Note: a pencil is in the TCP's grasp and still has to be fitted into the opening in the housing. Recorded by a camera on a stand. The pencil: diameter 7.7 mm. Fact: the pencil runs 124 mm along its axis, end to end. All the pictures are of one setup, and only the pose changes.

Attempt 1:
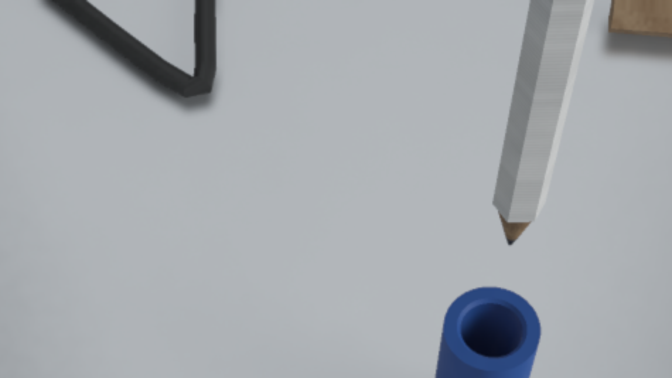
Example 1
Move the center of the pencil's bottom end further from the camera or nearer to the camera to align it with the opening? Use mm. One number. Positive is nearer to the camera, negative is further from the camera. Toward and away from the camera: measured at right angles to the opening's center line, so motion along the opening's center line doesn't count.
0

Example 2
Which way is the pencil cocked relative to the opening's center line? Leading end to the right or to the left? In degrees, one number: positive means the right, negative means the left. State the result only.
0.0

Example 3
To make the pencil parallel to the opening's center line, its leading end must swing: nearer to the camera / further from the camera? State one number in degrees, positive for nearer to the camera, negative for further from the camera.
0.0

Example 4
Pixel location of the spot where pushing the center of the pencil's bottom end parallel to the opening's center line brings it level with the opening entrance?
(492, 328)

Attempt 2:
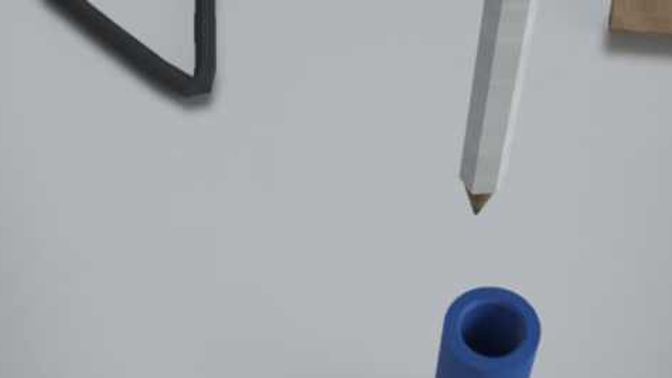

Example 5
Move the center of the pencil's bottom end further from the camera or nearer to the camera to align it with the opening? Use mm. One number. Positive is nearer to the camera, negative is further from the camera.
21

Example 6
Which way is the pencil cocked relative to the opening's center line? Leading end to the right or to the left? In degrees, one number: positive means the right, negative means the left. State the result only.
0.1

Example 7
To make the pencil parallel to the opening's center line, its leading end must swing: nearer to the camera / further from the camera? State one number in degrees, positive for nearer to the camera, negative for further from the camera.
0.1

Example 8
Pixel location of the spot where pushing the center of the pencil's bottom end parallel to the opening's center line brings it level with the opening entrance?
(475, 218)

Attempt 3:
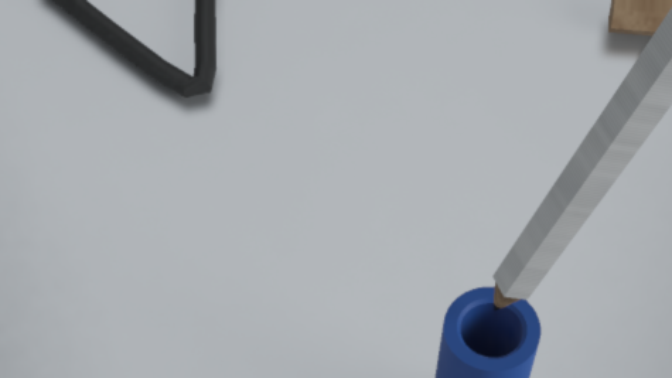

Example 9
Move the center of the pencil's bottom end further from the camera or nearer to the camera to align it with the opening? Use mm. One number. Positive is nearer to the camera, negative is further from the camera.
1

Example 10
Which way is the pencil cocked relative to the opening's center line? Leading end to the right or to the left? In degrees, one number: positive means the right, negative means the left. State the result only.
-11.7

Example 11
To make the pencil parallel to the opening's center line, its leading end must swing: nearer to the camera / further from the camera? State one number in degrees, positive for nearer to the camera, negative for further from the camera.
2.0

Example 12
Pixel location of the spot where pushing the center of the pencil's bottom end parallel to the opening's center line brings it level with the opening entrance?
(492, 320)

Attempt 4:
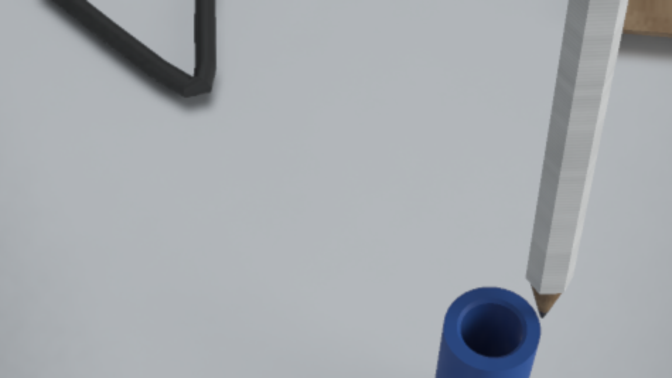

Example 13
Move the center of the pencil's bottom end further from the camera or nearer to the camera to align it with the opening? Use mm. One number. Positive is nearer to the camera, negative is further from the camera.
4

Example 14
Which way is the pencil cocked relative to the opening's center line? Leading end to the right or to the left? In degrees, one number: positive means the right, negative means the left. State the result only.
2.9

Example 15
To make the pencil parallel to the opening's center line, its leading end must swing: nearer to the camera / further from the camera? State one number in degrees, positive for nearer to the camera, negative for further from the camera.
-5.5

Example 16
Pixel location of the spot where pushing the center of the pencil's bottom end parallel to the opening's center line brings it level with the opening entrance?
(542, 317)

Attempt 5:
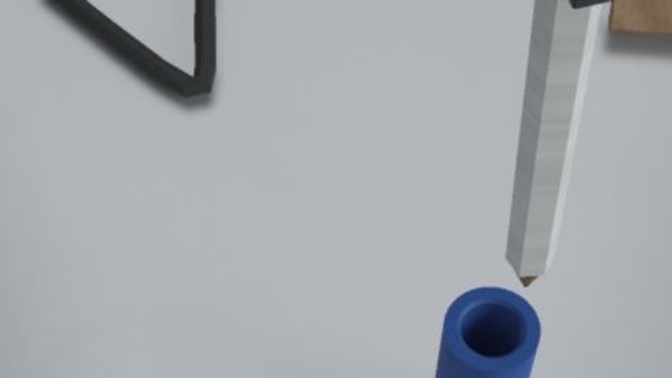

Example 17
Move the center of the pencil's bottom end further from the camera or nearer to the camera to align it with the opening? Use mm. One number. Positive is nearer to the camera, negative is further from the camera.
4

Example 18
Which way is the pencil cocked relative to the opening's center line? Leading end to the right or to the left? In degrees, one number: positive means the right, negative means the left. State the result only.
2.2

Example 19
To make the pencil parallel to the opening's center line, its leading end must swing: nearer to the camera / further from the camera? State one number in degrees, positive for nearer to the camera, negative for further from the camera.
7.5

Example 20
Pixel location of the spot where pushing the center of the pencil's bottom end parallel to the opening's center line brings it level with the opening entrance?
(519, 311)

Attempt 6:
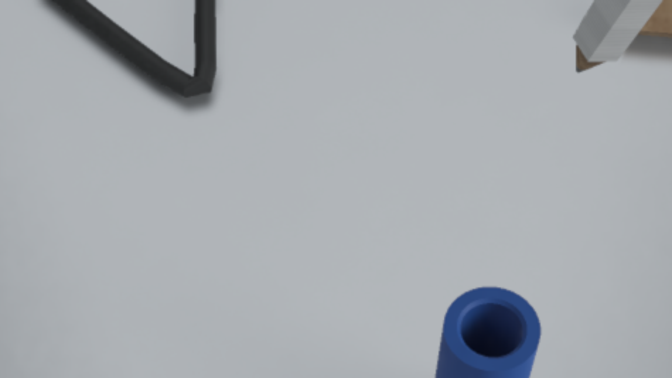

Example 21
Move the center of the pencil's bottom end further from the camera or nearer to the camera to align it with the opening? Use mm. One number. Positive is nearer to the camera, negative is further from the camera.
13

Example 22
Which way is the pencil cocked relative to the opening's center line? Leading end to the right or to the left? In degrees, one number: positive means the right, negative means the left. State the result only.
-9.8

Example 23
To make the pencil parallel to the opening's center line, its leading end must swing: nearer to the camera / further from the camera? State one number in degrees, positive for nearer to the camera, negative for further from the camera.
14.5

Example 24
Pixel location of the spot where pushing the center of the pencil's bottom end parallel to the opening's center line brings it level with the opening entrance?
(530, 268)

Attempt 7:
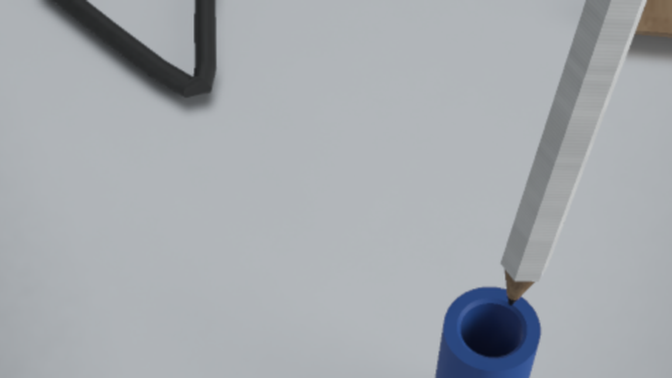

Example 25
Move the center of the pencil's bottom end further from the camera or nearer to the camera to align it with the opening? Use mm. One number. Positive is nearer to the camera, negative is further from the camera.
1

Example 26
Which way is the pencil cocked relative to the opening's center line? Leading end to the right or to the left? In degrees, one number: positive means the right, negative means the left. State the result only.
-3.8

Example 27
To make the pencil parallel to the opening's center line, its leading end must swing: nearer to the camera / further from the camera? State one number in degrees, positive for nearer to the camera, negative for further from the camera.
-5.9

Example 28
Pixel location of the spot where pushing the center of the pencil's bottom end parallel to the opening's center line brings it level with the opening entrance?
(505, 323)

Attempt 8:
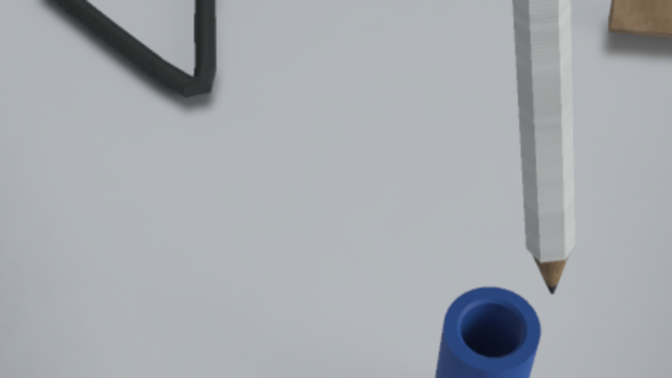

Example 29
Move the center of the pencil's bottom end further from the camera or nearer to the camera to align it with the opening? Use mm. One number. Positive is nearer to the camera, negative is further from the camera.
5

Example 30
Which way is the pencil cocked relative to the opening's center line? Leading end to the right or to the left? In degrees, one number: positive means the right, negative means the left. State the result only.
11.4

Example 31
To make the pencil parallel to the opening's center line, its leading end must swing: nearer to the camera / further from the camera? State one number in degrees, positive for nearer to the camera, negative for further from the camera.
-9.8

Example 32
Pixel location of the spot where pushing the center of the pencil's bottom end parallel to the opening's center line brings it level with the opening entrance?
(546, 313)
